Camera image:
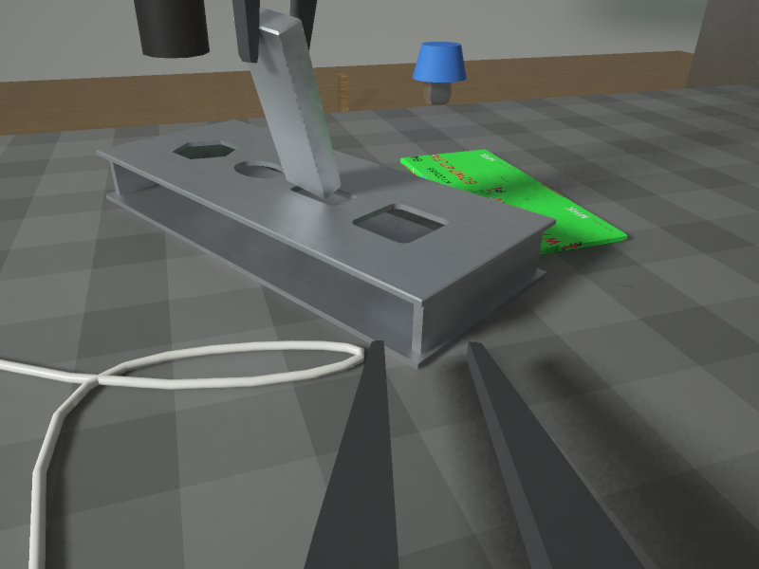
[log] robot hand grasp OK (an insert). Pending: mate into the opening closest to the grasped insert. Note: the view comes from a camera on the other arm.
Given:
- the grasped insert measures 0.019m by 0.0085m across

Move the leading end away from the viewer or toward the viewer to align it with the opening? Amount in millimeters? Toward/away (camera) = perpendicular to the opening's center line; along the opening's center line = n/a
Toward, 2.5 mm
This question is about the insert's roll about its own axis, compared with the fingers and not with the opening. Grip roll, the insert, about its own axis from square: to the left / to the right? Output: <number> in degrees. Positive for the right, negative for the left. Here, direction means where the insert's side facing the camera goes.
+3
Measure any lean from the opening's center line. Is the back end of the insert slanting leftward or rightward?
It slants leftward.
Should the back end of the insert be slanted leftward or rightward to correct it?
It should be slanted rightward.
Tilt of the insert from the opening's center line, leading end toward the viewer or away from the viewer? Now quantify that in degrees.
Away, 19°
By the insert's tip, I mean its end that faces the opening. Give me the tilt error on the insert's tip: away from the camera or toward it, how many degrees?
Away from the camera, 19°
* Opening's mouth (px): (322, 192)
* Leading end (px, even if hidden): (314, 183)
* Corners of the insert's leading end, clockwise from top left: (288, 180), (303, 168), (340, 186), (325, 199)
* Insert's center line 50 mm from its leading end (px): (273, 42)
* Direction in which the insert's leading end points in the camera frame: [0.14, 0.64, 0.76]
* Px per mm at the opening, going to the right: 3.0
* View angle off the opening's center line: 69°
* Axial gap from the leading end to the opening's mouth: 2.4 mm
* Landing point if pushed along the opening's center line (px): (314, 190)
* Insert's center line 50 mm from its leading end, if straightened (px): (307, 21)
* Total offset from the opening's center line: 3.8 mm
